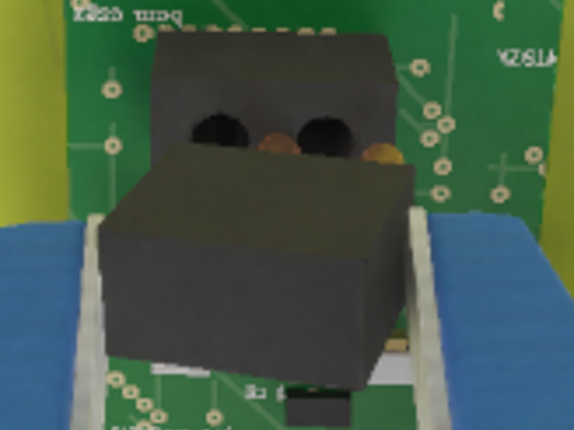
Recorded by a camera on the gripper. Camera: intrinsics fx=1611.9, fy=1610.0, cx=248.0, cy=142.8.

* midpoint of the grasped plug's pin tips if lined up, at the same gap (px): [273, 154]
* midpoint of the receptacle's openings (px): [272, 145]
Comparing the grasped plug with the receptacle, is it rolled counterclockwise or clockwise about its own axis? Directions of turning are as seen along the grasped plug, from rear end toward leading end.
counterclockwise
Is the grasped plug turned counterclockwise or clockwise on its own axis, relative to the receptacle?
counterclockwise
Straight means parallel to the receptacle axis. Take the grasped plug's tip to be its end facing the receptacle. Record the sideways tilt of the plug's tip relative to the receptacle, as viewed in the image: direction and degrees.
Right, 17°
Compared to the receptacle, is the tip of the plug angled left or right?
Right.
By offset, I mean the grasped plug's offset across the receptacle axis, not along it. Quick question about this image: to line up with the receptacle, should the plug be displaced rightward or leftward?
It should be displaced leftward.
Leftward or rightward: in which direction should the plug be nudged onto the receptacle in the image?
Leftward
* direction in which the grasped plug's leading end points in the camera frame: [0.30, -0.37, 0.88]
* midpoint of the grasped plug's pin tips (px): [331, 157]
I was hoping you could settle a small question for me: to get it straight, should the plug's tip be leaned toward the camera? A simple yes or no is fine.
Yes
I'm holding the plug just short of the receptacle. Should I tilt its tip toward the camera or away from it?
Toward the camera.
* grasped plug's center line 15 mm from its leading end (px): [274, 241]
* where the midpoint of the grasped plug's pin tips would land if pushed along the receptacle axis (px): [330, 147]
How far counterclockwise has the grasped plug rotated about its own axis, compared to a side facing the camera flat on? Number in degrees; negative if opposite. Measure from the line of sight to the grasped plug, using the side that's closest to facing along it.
+31
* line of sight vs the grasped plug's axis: 27°
